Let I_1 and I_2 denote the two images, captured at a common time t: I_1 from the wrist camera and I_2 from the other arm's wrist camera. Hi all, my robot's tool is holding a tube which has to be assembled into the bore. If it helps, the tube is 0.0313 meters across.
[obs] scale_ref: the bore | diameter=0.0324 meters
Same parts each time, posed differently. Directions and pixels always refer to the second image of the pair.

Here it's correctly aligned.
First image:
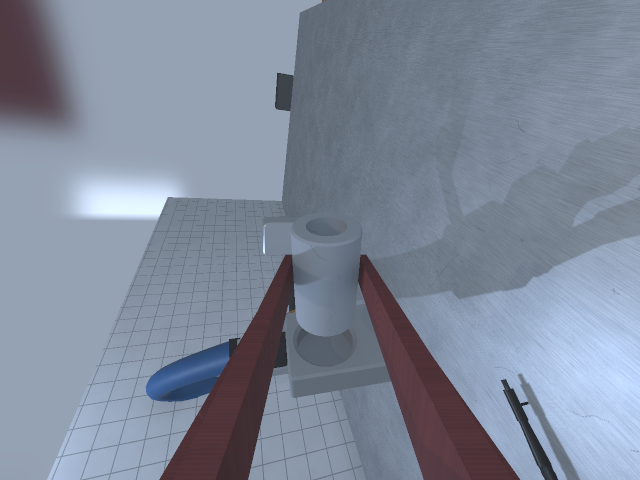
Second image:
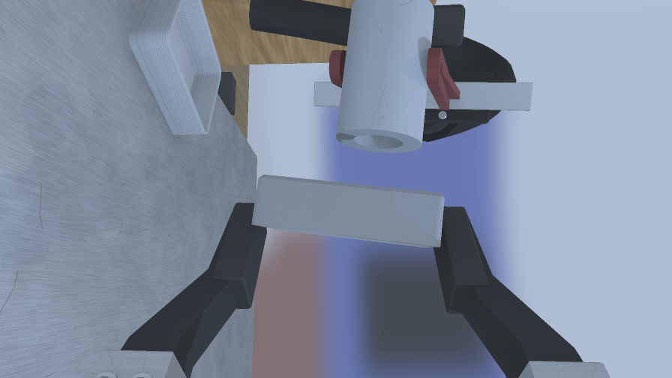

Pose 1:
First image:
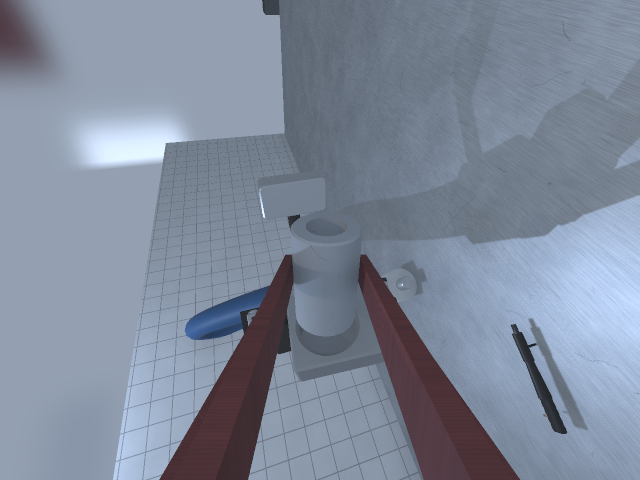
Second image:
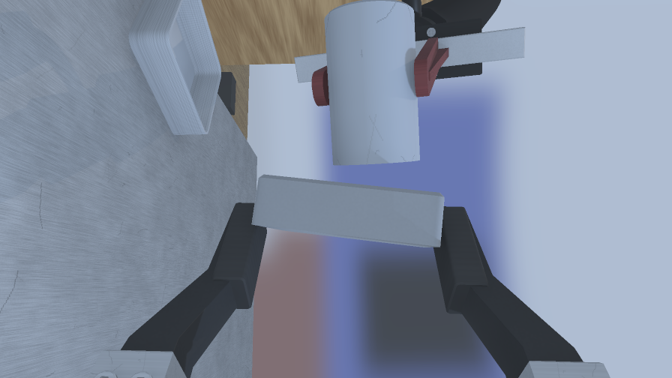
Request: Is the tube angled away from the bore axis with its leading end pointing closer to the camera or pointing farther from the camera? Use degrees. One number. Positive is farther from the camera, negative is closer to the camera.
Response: 14
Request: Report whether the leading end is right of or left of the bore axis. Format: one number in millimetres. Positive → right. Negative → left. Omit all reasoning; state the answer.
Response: 0
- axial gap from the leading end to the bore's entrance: 12 mm

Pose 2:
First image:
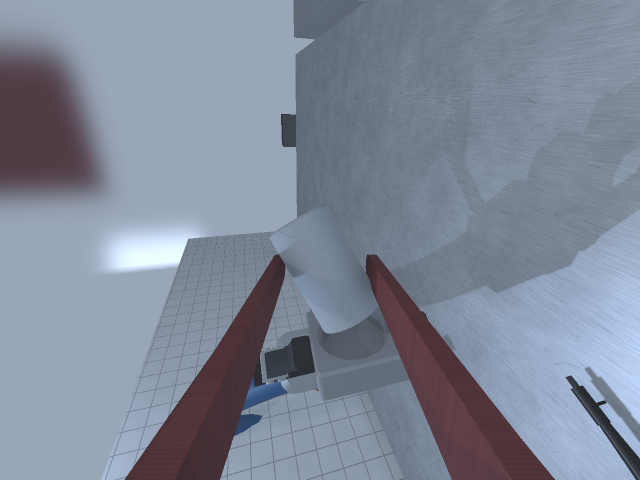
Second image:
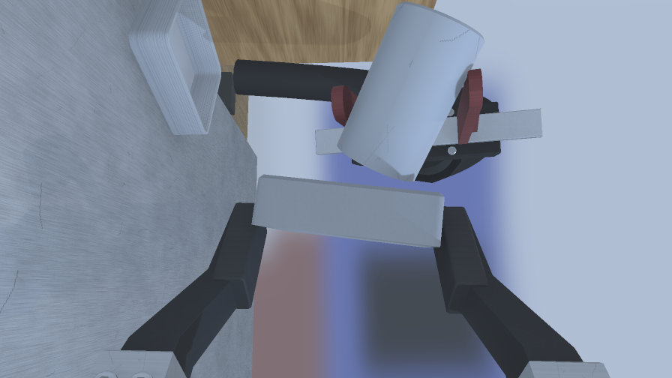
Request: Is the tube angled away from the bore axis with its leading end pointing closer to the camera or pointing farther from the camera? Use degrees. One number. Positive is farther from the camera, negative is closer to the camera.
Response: 24
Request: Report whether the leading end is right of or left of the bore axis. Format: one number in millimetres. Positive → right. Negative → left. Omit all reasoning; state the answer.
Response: 0
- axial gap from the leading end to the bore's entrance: 13 mm
